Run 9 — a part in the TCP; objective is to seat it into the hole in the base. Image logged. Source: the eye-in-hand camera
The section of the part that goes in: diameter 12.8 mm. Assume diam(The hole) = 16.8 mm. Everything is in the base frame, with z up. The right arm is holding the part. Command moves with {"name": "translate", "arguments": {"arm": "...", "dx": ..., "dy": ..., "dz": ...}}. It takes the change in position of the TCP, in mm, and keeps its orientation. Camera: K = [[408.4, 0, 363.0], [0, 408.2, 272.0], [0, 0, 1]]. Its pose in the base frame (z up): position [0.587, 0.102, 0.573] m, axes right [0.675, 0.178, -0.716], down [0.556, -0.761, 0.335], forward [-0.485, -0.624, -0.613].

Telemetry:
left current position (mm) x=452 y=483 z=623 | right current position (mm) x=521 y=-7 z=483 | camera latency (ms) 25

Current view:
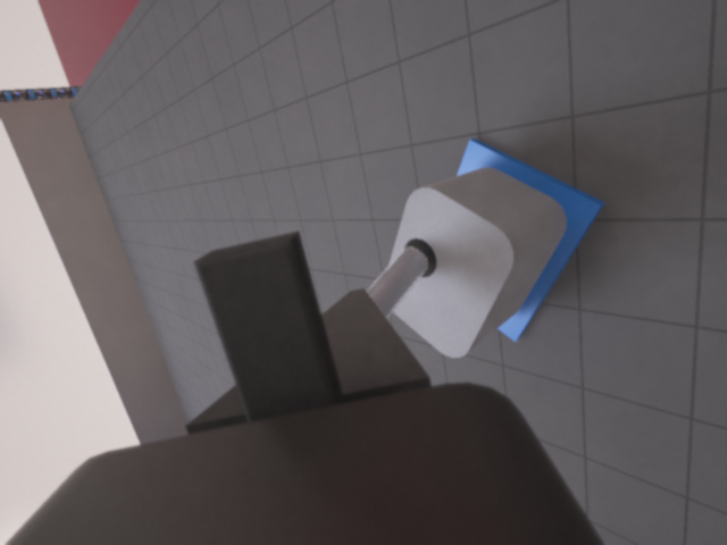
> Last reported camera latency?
25 ms
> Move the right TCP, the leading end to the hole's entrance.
{"name": "translate", "arguments": {"arm": "right", "dx": 0, "dy": -1, "dz": -2}}
